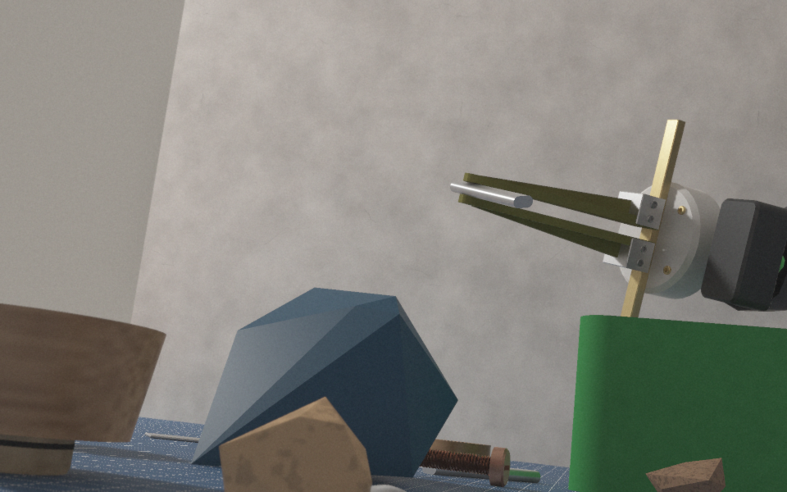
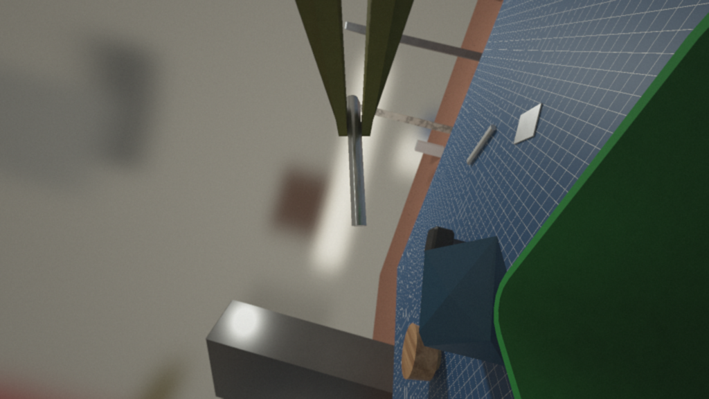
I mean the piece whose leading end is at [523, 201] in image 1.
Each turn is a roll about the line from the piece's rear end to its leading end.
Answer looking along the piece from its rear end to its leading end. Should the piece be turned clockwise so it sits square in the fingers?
no

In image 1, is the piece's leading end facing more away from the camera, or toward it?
toward
